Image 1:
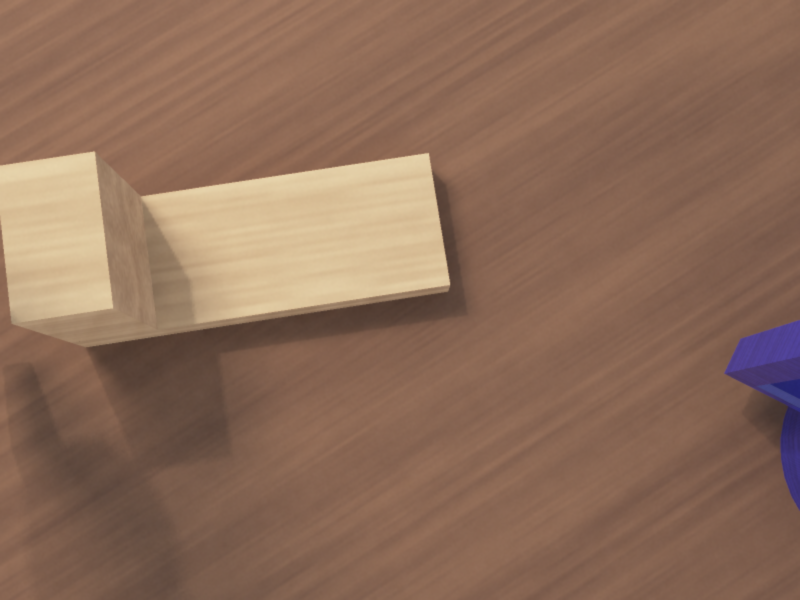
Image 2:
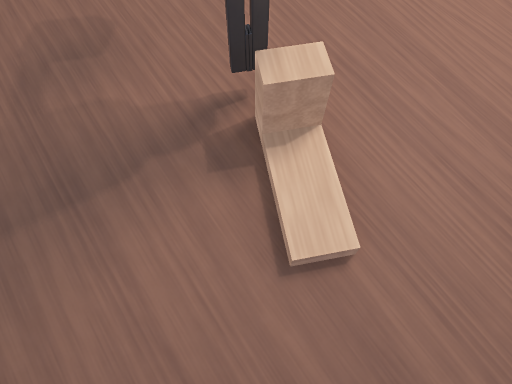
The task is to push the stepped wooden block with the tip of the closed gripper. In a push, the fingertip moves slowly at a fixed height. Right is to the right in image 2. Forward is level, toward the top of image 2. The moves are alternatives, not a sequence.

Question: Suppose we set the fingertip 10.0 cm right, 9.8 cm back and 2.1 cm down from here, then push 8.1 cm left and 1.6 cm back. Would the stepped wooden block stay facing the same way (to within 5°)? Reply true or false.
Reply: false

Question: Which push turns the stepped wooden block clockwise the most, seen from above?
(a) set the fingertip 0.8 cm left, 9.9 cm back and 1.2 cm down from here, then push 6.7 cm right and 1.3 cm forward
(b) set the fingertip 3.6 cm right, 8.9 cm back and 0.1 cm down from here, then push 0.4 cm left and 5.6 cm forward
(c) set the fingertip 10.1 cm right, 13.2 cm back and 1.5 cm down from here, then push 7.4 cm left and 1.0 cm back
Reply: (c)

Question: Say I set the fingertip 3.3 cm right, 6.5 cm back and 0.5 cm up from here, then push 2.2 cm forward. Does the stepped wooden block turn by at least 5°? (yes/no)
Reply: no
